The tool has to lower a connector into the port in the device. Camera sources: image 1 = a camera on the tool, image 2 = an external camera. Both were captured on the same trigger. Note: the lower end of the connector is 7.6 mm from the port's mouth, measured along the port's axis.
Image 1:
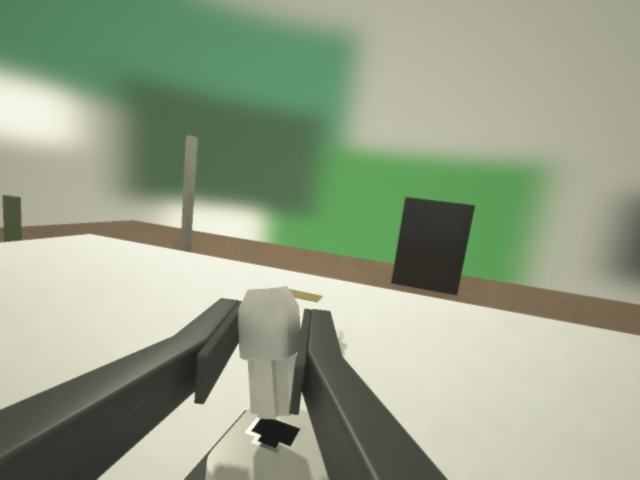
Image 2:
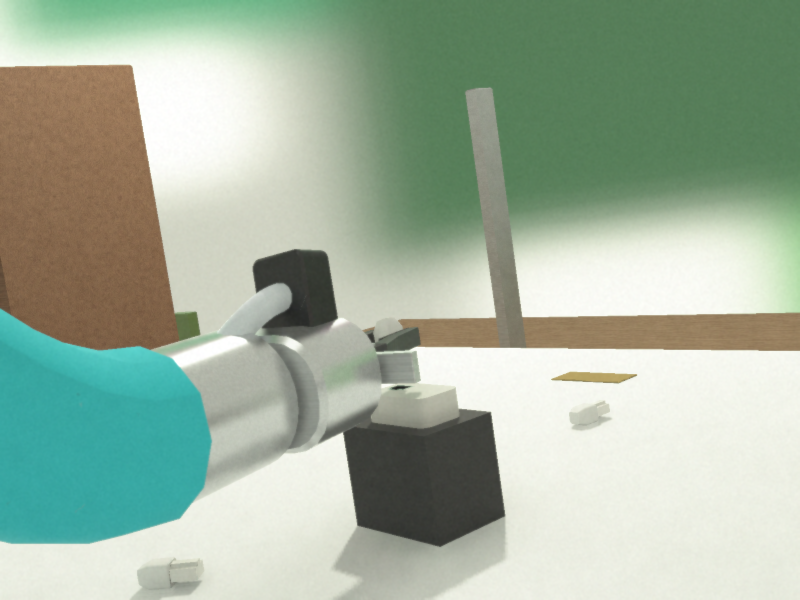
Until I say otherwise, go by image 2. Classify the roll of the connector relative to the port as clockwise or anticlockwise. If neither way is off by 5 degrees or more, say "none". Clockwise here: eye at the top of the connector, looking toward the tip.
none
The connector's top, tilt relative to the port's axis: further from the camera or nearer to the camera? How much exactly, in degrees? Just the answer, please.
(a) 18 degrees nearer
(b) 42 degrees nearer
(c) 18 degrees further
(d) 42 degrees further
c
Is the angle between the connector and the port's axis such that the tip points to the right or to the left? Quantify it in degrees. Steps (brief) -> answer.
Tip at (396, 375)
30 mm back along its center line: (387, 325)
If it were straight, that would be at (389, 324)
The difference has a component of 2.3 px to the left
At about 1.72 px/mm, that's 2.3 / 1.72 = 1.3 mm
Its top leans asin(1.3 / 30) = 2° that way, so its tip points to the right
=> right, 2 degrees
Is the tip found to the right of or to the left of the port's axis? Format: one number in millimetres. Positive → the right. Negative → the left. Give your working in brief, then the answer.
Tip at (396, 375), port at (400, 387)
Gap along the axis ≈ 7.6 mm
Pushed straight in, it lands at (398, 388)
Its miss has a component of 2.3 px to the left
Scale that way ≈ 1.72 px/mm
Offset = 2.3 / 1.72 = 1.3 mm
=> -1.3
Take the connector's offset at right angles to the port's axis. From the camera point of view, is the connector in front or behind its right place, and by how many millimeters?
In front, 0.9 mm
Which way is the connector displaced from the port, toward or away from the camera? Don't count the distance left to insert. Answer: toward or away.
toward
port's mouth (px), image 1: (276, 430)
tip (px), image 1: (275, 409)
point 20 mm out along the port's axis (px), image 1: (283, 365)
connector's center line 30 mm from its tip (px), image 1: (268, 299)
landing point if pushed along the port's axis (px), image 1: (272, 433)
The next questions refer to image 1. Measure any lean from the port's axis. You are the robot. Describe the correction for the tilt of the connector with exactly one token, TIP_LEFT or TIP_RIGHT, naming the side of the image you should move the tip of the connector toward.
TIP_LEFT
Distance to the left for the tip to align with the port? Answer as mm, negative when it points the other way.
-0.7
